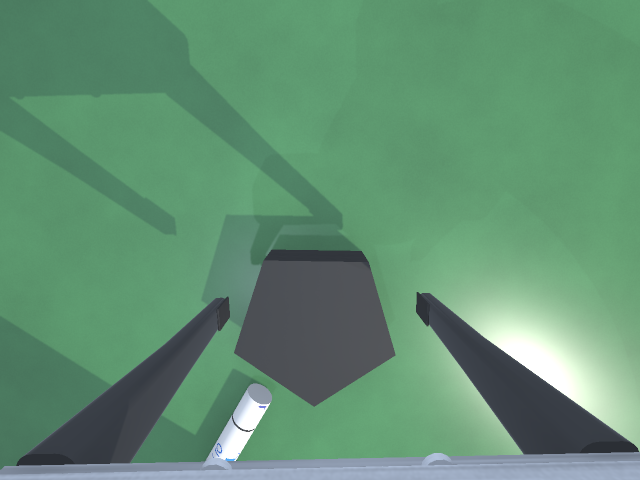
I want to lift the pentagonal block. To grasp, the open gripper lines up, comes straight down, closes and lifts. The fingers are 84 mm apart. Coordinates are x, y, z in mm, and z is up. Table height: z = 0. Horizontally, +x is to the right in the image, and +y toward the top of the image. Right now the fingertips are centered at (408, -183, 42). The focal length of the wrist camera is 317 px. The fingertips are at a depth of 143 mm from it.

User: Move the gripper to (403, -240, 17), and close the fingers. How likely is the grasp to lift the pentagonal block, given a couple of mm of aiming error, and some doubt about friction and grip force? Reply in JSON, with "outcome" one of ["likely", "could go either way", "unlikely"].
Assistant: {"outcome": "unlikely"}

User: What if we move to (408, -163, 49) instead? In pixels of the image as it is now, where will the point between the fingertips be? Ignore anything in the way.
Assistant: (323, 264)

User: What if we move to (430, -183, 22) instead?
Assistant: (364, 289)

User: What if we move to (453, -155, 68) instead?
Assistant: (448, 256)

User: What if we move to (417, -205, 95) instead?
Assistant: (353, 438)
